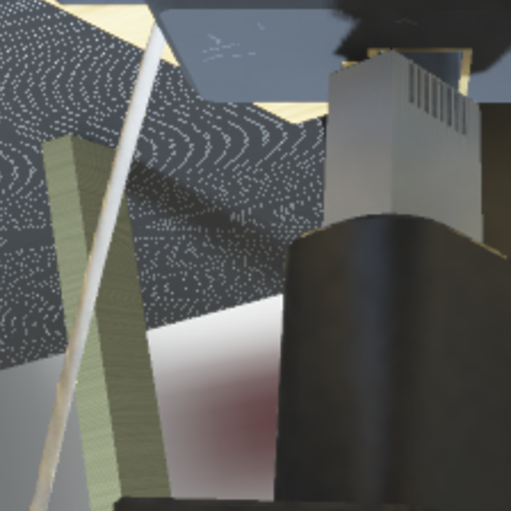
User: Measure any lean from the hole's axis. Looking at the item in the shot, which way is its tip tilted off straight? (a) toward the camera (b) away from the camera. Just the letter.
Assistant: b
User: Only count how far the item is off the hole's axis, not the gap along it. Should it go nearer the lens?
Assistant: No
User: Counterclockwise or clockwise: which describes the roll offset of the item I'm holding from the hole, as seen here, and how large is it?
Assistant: Counterclockwise, 38°.
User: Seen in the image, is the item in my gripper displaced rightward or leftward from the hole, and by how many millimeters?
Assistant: Leftward, 1.2 mm
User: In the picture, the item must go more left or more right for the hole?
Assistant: More right
